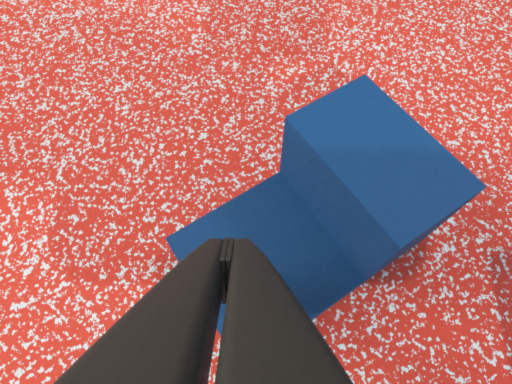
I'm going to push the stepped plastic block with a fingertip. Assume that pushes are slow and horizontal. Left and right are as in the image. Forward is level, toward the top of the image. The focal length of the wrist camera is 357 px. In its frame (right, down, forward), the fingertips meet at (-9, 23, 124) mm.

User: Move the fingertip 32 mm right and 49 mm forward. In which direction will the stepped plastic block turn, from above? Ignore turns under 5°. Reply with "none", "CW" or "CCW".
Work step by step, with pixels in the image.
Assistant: The push goes from (229, 258) to (311, 141).
In the image, it goes mostly up.
The center of mass is at (331, 208). Projected to the push's height, it's at (338, 193).
The push's line passes left of the center of mass.
Pushing up, left of the center of mass, turns it clockwise.
Answer: CW
